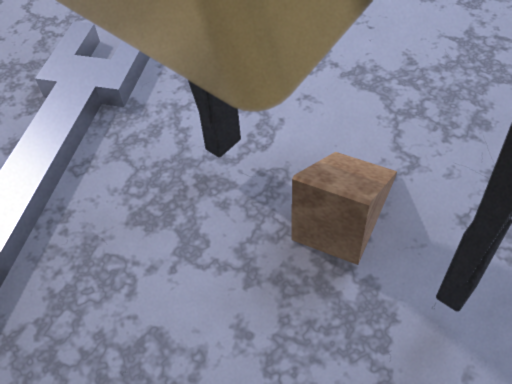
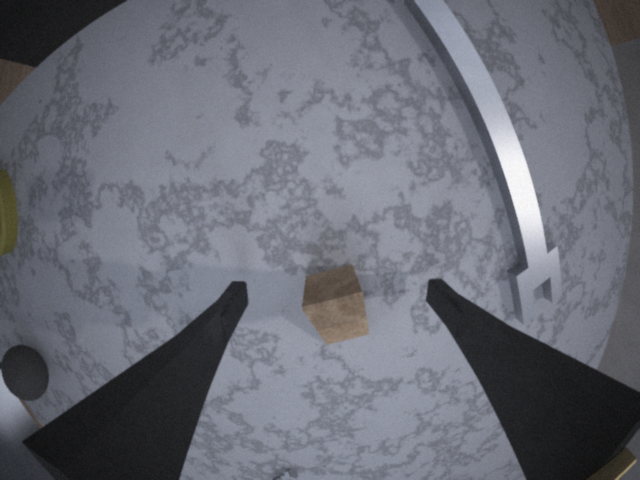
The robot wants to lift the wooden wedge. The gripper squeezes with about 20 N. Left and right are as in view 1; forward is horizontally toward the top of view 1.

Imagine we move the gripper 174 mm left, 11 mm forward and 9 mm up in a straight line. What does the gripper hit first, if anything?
Nothing
